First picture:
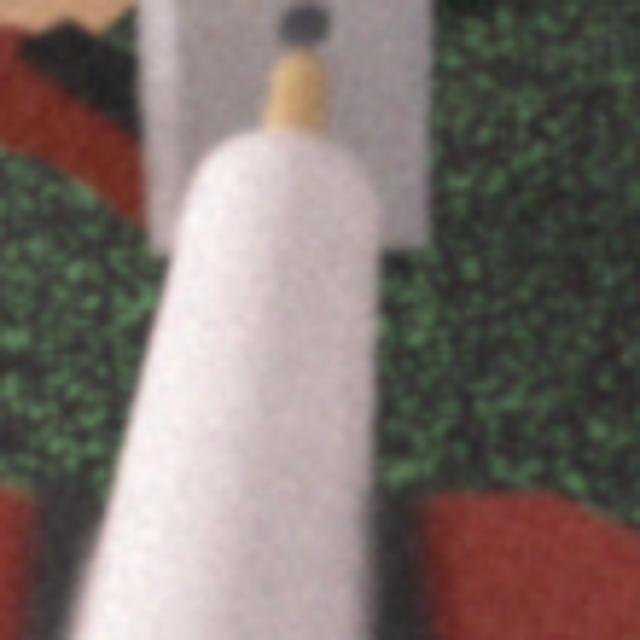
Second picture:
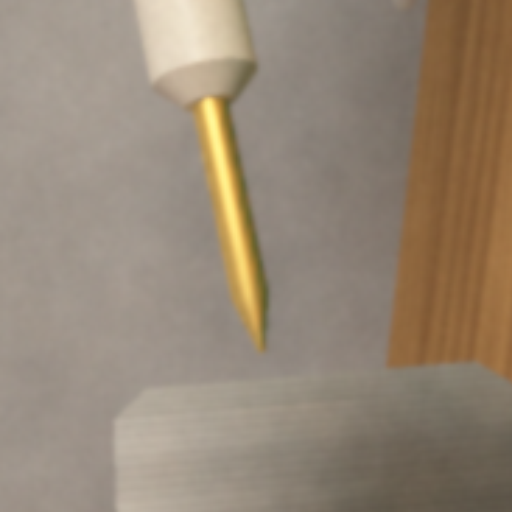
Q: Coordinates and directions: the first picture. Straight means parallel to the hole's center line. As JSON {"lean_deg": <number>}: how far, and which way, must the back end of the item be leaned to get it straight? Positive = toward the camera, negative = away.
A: {"lean_deg": -8}

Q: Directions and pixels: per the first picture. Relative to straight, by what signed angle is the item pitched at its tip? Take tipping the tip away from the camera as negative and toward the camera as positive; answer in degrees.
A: -8°

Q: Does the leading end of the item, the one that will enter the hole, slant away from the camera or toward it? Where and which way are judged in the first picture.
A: away

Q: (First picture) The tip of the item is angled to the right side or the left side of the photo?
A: It is angled to the right side.

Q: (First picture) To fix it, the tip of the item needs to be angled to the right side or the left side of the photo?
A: It needs to be angled to the left side.
